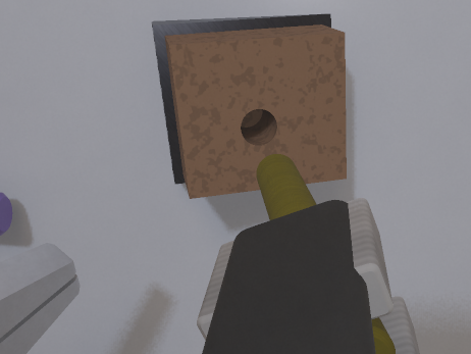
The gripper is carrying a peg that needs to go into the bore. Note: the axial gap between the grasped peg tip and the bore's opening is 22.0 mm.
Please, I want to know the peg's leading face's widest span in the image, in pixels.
33 px
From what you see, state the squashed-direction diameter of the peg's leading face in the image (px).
32 px
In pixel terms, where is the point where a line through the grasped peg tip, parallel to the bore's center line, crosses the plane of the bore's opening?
x=254, y=141
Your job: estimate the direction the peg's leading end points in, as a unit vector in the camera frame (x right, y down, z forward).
[-0.17, -0.39, 0.91]
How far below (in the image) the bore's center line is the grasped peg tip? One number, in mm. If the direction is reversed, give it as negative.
3
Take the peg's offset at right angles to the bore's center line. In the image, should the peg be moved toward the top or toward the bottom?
Top
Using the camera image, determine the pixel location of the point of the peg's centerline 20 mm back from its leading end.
x=291, y=208
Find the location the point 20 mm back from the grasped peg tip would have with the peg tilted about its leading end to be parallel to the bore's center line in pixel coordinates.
x=302, y=211
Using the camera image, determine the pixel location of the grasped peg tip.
x=276, y=172
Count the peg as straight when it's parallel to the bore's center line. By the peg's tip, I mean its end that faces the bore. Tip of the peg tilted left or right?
Right
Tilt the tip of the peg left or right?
Left
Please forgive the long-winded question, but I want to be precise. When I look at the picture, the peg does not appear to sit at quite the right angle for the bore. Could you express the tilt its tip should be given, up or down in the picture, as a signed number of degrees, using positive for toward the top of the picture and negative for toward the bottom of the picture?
+2°
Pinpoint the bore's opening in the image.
x=259, y=127
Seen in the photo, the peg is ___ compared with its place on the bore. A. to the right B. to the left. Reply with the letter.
B
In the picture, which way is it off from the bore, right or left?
left
